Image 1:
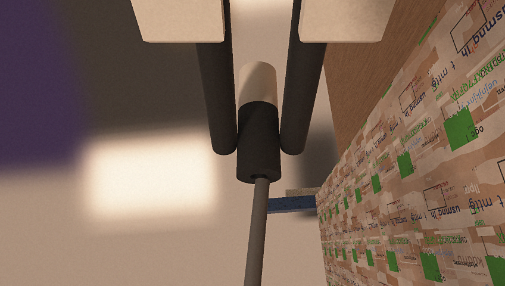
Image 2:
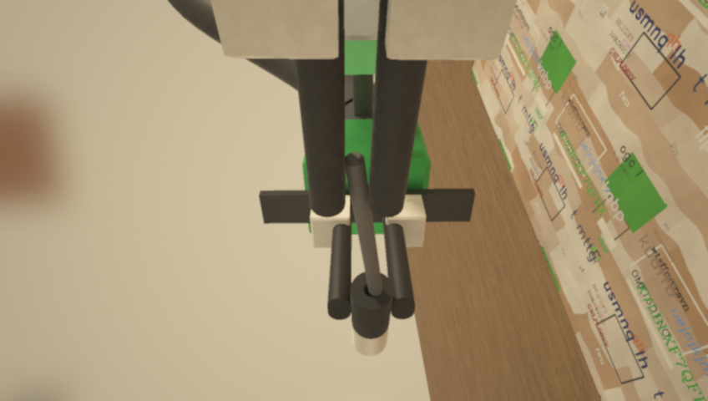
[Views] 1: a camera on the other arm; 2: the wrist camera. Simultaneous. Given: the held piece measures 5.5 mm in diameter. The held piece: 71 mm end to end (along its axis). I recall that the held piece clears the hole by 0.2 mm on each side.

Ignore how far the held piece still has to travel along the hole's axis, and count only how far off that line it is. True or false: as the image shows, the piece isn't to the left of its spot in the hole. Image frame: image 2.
True
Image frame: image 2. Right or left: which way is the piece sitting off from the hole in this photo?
right
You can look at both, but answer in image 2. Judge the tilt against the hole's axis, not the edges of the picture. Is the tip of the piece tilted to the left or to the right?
The tip is tilted to the right.
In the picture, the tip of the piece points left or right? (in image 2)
right
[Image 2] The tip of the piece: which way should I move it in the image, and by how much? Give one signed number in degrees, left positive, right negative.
6°
